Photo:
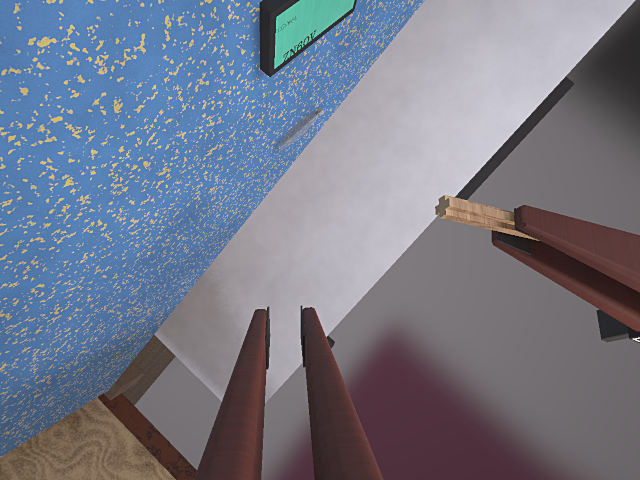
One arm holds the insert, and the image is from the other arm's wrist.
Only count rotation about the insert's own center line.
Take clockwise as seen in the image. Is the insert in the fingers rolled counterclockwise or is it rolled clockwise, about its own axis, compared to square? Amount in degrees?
clockwise, 7.1°
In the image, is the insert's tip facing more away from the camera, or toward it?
toward
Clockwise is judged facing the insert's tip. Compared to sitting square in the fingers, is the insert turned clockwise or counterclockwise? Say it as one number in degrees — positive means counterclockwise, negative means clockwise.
-7.1
